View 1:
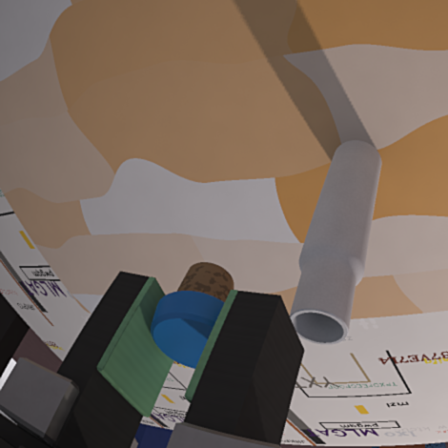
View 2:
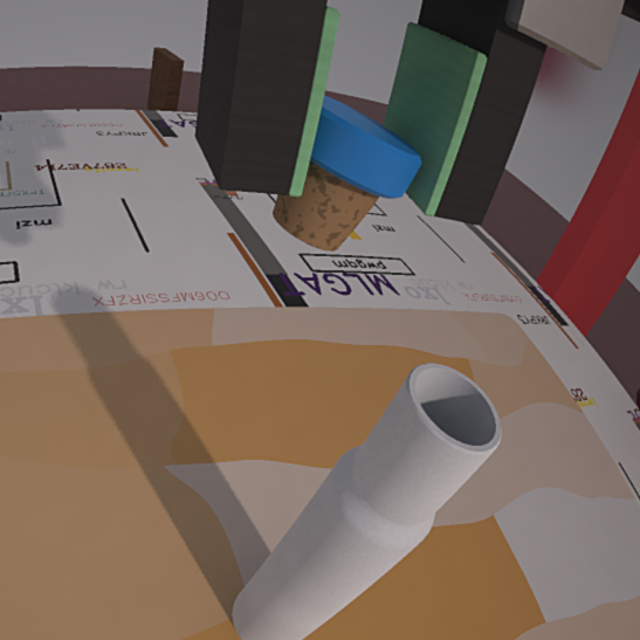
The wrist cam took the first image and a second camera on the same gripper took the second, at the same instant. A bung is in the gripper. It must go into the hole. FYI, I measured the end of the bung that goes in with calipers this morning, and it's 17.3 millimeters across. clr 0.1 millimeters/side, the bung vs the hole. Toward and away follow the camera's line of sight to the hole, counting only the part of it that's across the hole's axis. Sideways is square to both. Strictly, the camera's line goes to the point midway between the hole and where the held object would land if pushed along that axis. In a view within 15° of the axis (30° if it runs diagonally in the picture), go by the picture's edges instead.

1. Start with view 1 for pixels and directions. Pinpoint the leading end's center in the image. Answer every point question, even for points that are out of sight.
(210,279)
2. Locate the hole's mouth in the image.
(318,328)
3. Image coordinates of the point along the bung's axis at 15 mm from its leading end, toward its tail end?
(200,320)
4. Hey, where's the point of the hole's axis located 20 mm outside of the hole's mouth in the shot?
(308,378)
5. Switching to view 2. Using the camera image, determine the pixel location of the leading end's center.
(306,228)
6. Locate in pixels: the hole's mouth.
(457,405)
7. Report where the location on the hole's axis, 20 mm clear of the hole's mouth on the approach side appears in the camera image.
(516,318)
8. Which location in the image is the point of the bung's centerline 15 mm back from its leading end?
(341,161)
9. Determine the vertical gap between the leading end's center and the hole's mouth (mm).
10.1
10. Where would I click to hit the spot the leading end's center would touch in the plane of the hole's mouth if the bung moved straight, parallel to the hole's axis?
(291,272)
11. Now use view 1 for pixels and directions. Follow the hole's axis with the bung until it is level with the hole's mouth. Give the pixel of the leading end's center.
(222,255)
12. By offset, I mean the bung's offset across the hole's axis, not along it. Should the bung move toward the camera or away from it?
away
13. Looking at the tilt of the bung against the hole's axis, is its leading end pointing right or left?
Left
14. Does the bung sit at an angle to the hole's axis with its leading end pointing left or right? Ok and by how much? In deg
9° left
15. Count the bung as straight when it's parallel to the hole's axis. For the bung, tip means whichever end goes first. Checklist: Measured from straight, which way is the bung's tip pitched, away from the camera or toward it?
The tip is pitched 5° away from the camera.
